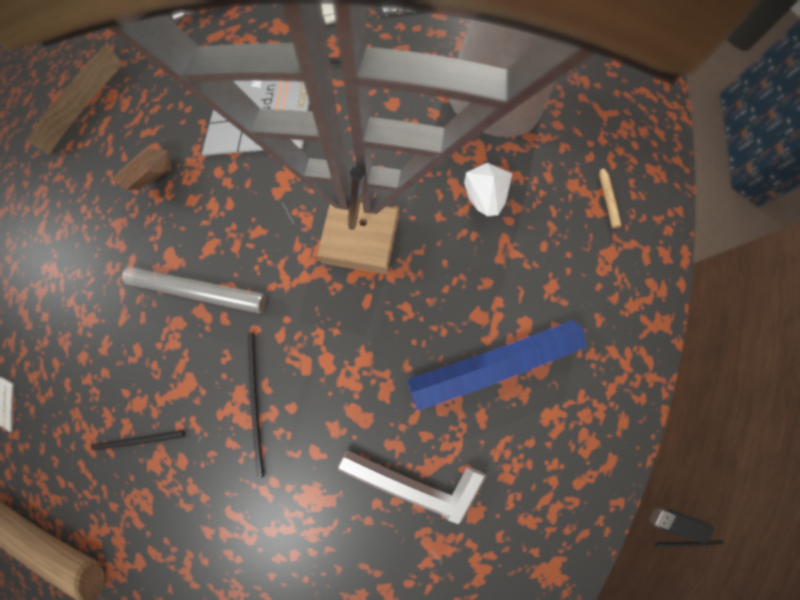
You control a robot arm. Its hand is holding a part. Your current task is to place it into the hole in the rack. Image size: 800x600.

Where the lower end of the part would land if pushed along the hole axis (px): [354, 237]
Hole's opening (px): [363, 222]
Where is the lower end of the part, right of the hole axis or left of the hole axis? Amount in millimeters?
Left, 4.7 mm
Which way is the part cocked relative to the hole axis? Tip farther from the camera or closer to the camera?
Farther
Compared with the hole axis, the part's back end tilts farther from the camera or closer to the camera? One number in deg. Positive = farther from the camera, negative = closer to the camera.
-11
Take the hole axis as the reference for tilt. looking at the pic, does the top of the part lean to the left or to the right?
right
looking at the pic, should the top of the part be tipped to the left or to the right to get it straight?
left
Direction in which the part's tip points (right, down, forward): [-0.14, -0.01, 0.99]
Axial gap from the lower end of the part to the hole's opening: 13.4 mm
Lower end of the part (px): [351, 226]
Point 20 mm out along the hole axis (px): [359, 203]
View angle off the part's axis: 10°
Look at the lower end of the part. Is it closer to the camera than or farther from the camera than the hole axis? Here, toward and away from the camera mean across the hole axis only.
Closer
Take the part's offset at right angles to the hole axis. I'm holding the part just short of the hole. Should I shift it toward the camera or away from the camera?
I should shift it away from the camera.
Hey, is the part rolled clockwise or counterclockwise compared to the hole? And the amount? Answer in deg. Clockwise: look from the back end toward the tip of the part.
Unclear from this view: probably between 2° clockwise and 28° counterclockwise. I'd look again from closer, or from another side.
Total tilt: 12°
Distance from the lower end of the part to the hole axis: 7.3 mm
